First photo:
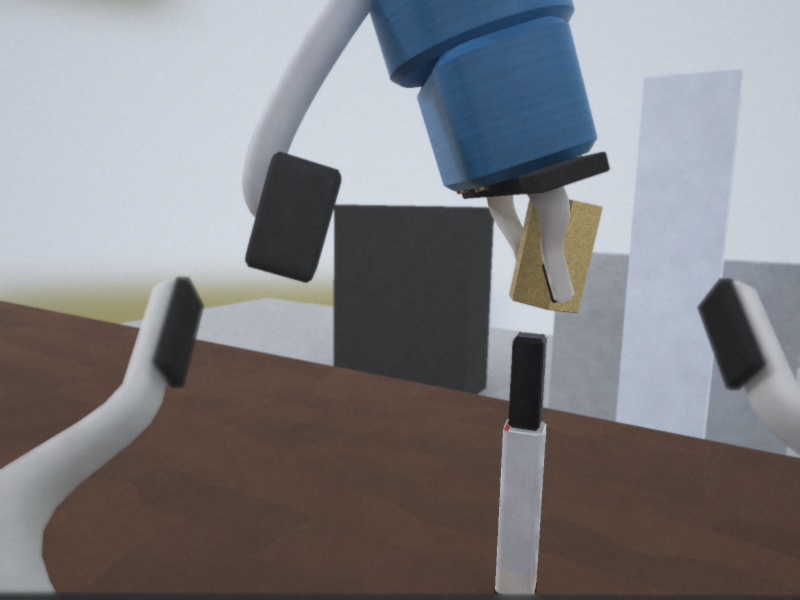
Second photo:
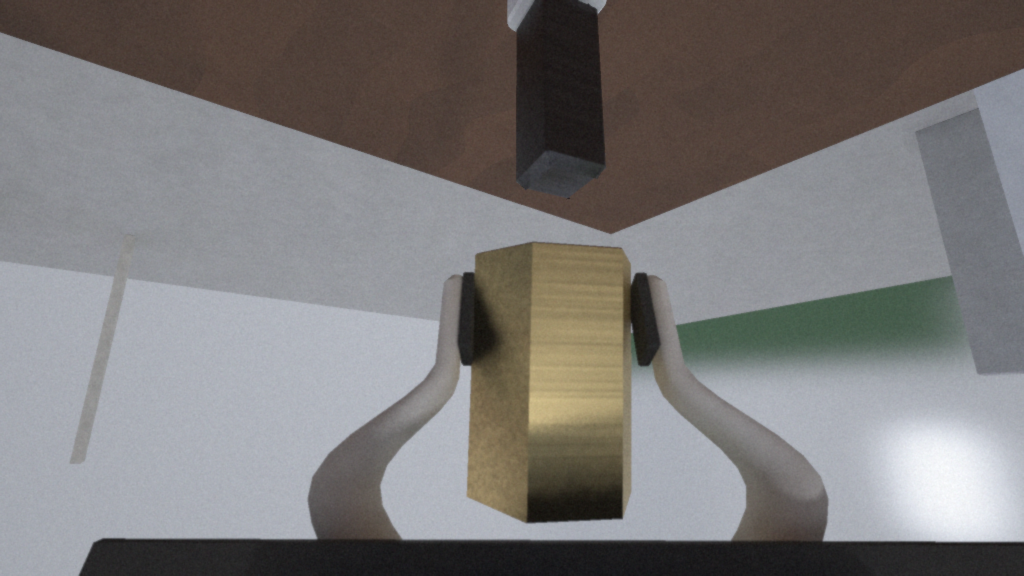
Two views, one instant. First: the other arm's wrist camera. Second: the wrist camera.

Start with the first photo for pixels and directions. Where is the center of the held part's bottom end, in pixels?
(542, 304)

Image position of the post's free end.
(530, 335)

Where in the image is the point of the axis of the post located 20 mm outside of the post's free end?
(532, 287)

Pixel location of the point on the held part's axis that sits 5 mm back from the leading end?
(544, 292)

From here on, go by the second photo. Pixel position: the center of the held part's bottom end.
(555, 257)

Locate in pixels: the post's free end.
(559, 183)

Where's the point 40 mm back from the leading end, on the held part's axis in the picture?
(552, 481)

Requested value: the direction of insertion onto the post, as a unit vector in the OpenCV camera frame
[0.00, -0.96, 0.27]

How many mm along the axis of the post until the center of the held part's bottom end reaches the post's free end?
13 mm

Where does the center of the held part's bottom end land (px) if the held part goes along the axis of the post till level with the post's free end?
(554, 193)

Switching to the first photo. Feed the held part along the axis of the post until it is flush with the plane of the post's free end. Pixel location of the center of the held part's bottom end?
(540, 335)

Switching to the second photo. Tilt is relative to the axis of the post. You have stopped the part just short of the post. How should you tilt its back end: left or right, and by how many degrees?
Right, 2°

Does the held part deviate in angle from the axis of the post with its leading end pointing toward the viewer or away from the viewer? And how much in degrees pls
Toward, 9°

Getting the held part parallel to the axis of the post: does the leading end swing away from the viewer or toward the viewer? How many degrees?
Away, 9°

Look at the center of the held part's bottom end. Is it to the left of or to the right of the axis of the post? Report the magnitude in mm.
Left, 1 mm

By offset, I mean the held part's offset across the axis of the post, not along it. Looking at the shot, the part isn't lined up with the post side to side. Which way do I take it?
Right

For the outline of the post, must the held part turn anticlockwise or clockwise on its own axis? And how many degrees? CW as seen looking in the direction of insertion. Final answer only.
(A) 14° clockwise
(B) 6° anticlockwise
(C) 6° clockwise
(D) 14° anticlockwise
A

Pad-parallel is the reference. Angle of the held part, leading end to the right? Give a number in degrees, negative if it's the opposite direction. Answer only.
1

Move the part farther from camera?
No
